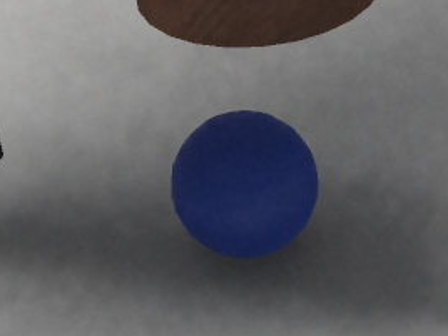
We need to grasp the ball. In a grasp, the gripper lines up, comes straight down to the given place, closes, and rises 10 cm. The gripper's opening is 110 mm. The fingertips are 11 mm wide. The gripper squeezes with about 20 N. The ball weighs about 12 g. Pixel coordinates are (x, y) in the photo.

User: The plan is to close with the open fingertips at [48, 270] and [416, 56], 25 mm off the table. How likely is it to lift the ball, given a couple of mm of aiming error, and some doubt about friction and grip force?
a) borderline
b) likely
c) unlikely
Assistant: a
